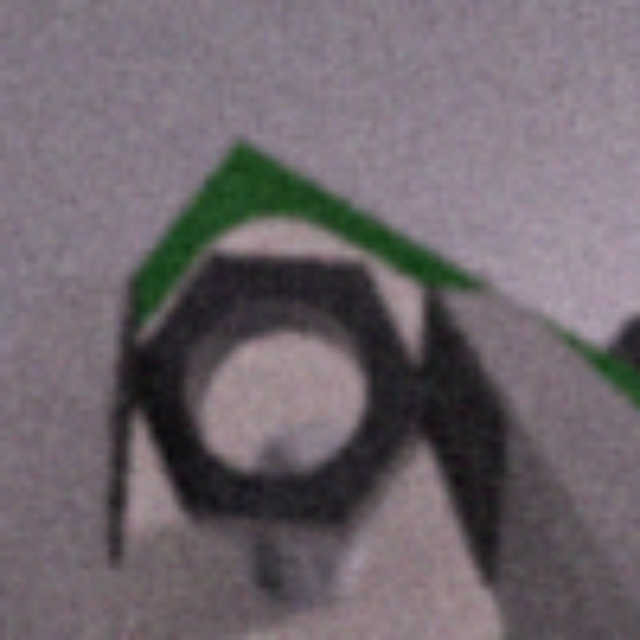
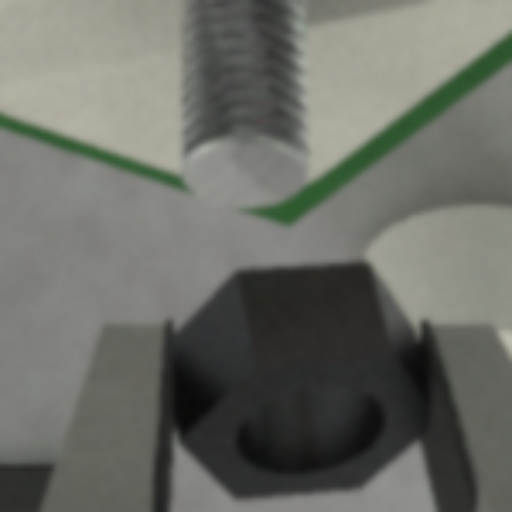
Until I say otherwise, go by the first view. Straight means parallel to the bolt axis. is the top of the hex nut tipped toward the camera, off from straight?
yes

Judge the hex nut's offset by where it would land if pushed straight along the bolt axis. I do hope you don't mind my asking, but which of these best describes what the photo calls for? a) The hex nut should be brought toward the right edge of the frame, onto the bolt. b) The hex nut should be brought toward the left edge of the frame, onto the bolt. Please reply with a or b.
a

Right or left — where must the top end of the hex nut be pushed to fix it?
It must be pushed to the right.
